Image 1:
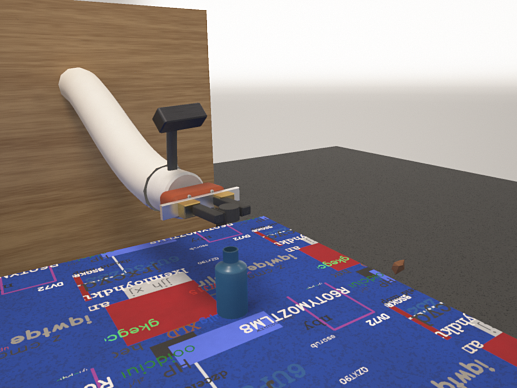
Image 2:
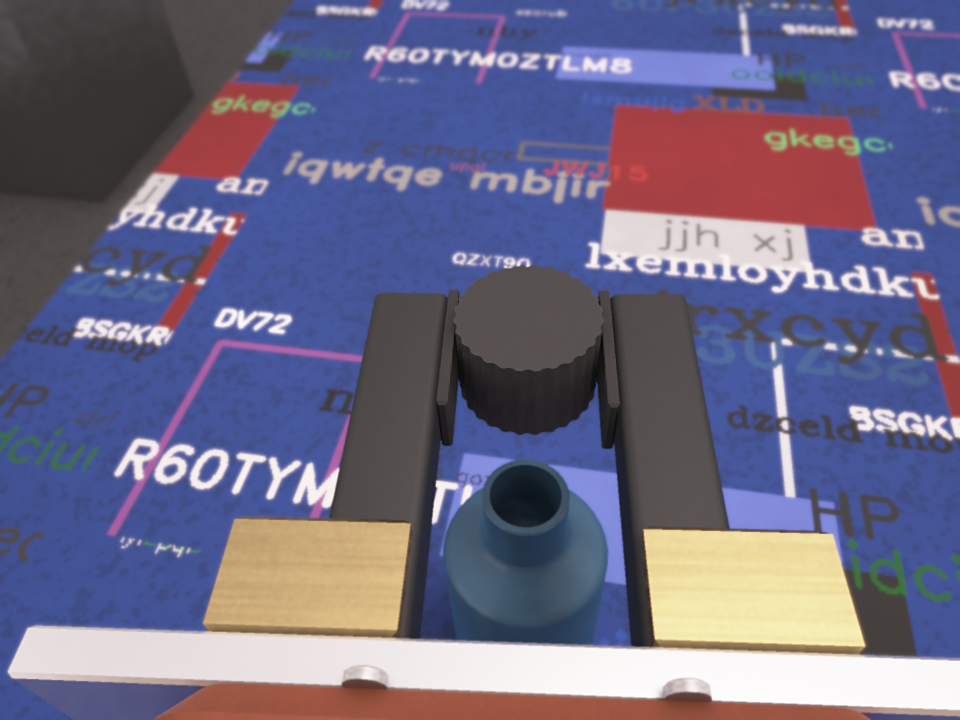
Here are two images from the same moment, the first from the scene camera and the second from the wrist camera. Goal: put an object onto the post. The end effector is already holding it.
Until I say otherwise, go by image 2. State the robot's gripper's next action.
It's lined up and straight, so push it straight on.
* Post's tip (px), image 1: (230, 249)
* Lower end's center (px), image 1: (229, 219)
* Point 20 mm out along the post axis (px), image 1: (229, 233)
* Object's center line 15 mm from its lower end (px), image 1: (229, 207)
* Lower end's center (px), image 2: (527, 379)
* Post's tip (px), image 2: (525, 495)
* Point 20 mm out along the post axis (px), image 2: (526, 440)
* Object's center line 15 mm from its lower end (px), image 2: (528, 319)
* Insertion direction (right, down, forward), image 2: [0.04, 0.67, 0.75]
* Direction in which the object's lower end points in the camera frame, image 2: [0.04, 0.67, 0.75]
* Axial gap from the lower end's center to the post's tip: 37.8 mm
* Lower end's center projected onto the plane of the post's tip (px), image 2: (526, 494)
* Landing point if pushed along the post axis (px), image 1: (230, 249)
